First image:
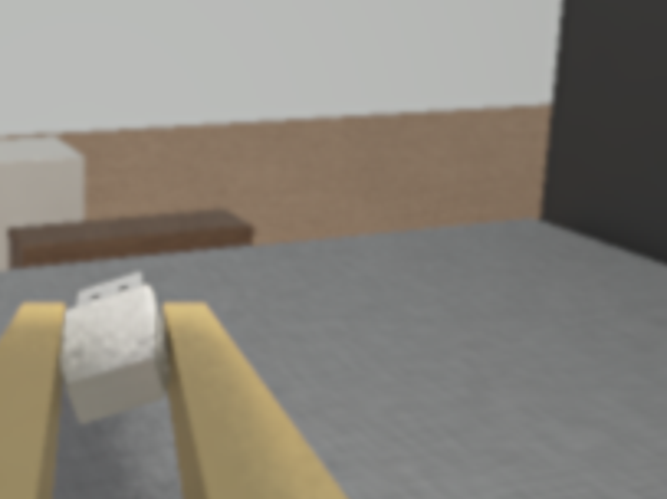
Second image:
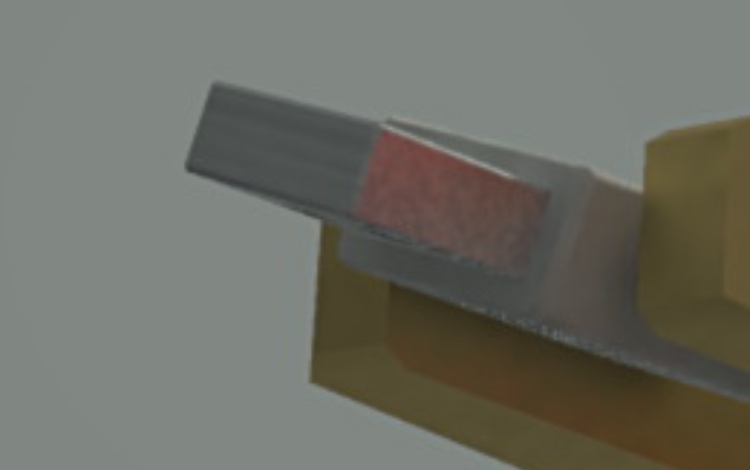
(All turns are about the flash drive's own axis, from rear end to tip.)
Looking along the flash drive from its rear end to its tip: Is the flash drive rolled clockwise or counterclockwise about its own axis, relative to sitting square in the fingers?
Counterclockwise
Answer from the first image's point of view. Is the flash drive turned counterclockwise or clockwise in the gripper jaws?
Counterclockwise
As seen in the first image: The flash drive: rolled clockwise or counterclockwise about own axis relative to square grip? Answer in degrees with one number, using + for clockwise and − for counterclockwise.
-19
